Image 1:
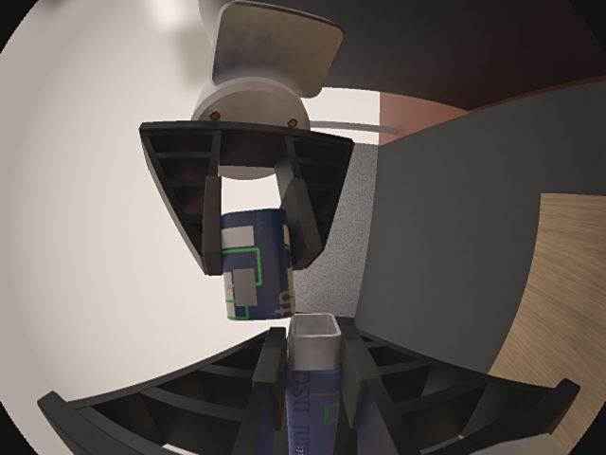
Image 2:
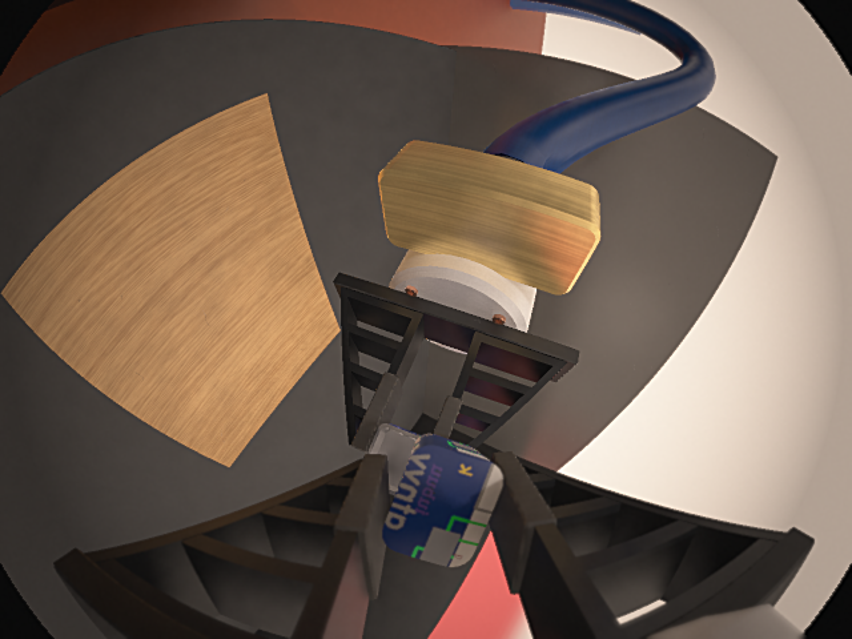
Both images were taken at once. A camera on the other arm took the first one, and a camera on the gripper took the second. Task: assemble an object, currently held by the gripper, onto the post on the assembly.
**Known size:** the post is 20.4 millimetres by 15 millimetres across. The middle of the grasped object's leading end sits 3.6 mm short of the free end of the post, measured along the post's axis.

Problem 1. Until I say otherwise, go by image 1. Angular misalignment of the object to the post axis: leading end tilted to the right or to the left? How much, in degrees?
Right, 5.0°
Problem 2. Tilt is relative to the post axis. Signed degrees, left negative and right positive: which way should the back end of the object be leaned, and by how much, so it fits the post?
+5.0°
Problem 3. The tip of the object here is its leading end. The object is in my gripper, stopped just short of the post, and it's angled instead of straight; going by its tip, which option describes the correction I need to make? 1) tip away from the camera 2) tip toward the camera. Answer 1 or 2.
1
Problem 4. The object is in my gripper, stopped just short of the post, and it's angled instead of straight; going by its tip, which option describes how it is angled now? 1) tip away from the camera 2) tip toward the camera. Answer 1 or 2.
2
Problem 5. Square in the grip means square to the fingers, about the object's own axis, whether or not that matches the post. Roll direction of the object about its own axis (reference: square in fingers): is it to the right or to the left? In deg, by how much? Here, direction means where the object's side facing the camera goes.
Left, 20.3°
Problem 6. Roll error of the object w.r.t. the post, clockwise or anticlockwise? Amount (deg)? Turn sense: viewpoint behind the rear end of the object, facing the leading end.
Anticlockwise, 1.2°
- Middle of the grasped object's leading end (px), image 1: (265, 312)
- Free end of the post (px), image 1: (313, 323)
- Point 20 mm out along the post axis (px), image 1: (313, 261)
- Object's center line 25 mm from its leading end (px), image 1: (258, 234)
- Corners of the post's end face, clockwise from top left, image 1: (291, 313), (332, 313), (342, 335), (287, 336)
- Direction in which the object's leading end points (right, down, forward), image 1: [0.10, 0.98, -0.20]
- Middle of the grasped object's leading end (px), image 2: (436, 478)
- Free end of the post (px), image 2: (390, 459)
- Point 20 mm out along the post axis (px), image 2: (378, 459)
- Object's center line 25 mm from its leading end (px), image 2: (441, 503)
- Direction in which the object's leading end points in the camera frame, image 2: [0.00, 0.29, 0.96]
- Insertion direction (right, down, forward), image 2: [0.04, 0.44, 0.90]
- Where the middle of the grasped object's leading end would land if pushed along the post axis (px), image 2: (436, 477)
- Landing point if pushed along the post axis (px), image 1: (265, 322)
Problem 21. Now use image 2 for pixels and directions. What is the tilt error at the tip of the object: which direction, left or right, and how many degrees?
Left, 2.3°
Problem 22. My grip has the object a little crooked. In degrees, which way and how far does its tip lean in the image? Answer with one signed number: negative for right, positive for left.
2.3°
